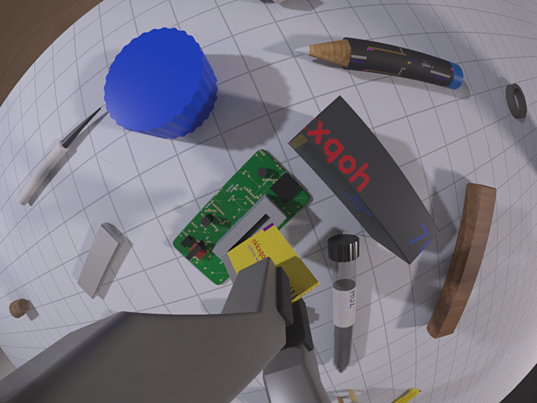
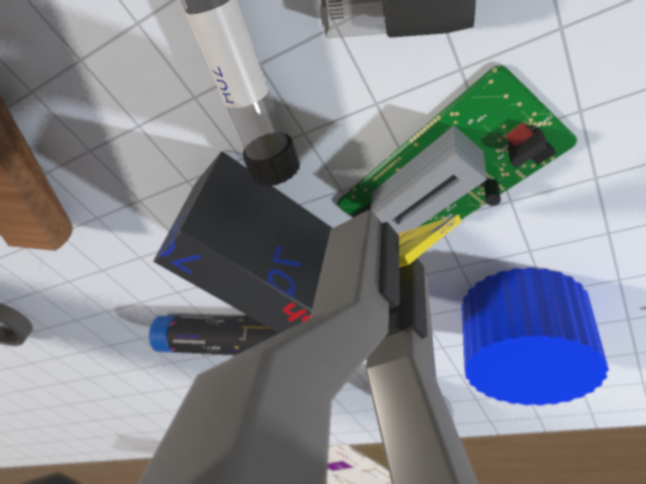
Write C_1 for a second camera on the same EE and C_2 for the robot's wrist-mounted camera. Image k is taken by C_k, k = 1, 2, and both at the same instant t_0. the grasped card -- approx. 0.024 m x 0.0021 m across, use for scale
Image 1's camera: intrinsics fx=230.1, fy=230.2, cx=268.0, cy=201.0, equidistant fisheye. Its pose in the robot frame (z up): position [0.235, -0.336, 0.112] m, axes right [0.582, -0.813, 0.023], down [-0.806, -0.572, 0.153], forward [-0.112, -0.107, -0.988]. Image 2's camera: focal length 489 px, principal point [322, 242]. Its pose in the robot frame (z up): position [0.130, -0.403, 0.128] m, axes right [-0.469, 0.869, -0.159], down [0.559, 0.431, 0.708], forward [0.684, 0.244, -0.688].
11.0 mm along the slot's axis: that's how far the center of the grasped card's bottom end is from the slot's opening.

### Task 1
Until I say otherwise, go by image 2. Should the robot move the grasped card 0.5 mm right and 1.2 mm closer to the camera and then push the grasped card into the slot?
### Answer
No. Swing the grasped card's back end 23.6° right and 24.0° farther from the camera, pivoting on its leading end. Twist it 14.8° counterclockwise, as seen from its back end. Then make that move, and guide it straight in.
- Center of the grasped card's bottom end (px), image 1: [247, 241]
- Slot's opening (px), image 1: [248, 235]
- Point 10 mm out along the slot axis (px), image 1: [246, 243]
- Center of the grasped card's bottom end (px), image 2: [421, 229]
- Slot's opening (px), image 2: [424, 201]
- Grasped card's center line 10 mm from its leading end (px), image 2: [405, 241]
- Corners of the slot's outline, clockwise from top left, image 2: [391, 220], [453, 174], [461, 180], [398, 225]
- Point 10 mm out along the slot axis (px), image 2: [423, 224]
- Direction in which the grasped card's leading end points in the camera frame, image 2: [0.57, -0.32, 0.76]
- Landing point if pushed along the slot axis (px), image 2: [422, 204]
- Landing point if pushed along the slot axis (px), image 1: [249, 232]

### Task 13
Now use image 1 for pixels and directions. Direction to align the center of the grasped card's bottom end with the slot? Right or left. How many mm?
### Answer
Left, 0.2 mm
